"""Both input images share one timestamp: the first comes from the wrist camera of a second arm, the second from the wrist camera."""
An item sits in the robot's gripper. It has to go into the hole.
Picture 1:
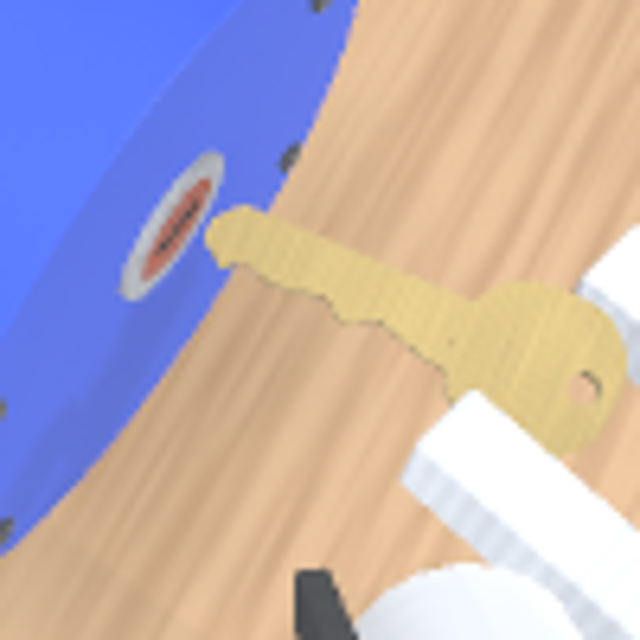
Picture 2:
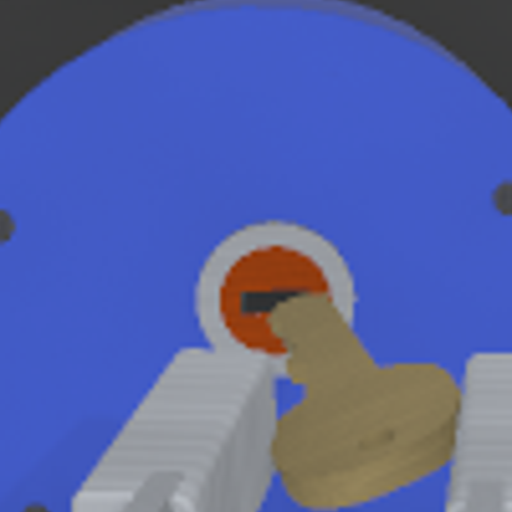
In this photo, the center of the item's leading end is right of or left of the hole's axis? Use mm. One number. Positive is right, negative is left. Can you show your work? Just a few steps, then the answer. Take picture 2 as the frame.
Tip at [293, 308], hole at [275, 301]
Gap along the axis ≈ 3.1 mm
Pushed straight in, it lands at [293, 302]
Its miss has a component of 17.9 px right
Scale that way ≈ 7.54 px/mm
Offset = 17.9 / 7.54 = 2.4 mm
Final answer: 2.4
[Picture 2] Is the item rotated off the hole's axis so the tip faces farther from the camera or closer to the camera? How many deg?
closer, 1°
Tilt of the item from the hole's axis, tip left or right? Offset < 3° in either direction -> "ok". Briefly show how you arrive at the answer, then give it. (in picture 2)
Tip at [293, 308]
50 mm back along its center line: [386, 461]
If it were straight, that would be at [287, 453]
The difference has a component of 99.0 px right
At about 10.37 px/mm, that's 99.0 / 10.37 = 9.5 mm
Its tail end leans asin(9.5 / 50) = 11° that way, so its tip points left
Final answer: left
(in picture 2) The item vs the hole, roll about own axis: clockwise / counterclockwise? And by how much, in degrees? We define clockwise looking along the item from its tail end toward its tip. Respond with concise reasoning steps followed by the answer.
Across its tip, its midline runs from [283, 312] to [302, 304]
Matched to the hole, that would run from [283, 309] to [303, 307]
So it's rolled about 17° counterclockwise
Final answer: counterclockwise, 17°
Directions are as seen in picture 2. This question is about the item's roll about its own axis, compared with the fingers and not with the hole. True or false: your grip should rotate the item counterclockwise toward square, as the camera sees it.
False
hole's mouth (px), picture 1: [176, 228]
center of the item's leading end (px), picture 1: [208, 229]
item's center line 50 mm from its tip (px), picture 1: [592, 395]
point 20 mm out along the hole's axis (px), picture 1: [313, 316]
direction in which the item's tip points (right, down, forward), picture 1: [-0.91, -0.40, 0.15]
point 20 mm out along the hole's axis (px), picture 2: [271, 347]
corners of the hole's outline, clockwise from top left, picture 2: [240, 292], [309, 288], [310, 310], [241, 314]
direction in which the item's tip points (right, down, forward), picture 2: [-0.36, -0.29, 0.89]
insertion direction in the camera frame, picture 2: [-0.18, -0.28, 0.95]
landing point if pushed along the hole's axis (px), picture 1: [187, 215]
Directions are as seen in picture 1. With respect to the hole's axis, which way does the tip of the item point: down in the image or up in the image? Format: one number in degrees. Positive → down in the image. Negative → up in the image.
9
